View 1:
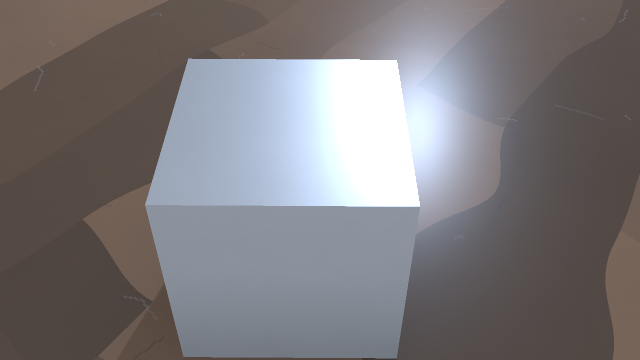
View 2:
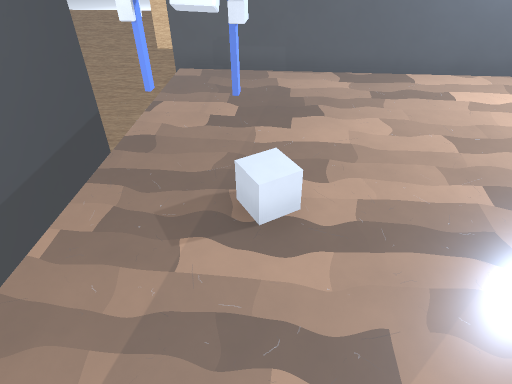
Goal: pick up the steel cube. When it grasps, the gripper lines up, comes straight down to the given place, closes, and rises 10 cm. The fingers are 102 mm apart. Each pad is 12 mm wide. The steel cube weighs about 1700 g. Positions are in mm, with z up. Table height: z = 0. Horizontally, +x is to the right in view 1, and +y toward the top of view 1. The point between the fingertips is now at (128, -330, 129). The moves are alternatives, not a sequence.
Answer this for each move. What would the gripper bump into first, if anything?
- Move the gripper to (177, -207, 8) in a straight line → Nothing
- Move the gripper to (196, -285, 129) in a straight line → Nothing
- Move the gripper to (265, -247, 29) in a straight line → The steel cube
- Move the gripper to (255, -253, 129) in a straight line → Nothing
